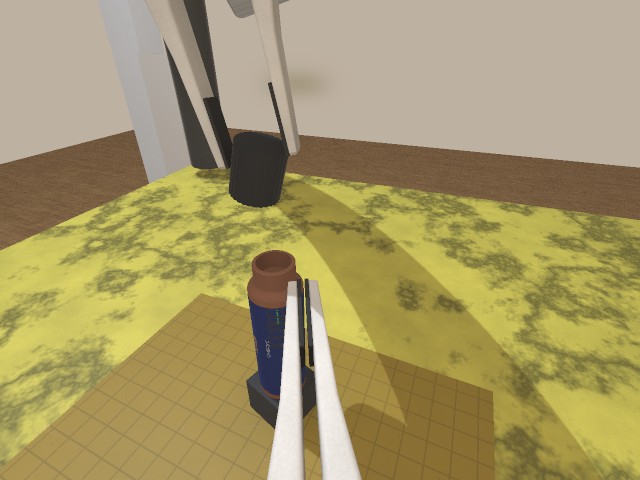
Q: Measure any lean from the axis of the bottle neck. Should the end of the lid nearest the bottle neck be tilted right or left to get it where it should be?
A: right

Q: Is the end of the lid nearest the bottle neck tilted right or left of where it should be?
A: left

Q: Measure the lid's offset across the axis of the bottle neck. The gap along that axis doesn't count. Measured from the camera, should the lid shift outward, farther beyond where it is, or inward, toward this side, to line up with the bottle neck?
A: Inward

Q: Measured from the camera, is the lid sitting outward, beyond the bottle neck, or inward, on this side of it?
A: Outward

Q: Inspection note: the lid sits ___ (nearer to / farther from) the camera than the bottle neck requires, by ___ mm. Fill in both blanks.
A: Farther from, 29.3 mm

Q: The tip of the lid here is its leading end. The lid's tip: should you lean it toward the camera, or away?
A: toward

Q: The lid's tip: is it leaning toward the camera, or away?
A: away

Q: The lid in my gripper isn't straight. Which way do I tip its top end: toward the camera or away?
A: Away from the camera.

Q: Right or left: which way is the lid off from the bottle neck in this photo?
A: It's off to the left.

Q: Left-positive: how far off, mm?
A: 6.7 mm

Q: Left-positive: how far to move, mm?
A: -6.7 mm
